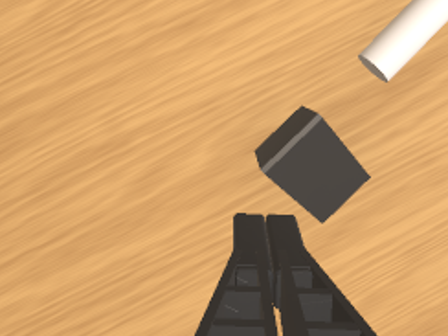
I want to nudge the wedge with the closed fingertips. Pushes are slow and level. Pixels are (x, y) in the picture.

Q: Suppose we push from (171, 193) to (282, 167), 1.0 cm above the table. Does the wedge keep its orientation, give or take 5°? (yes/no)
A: yes
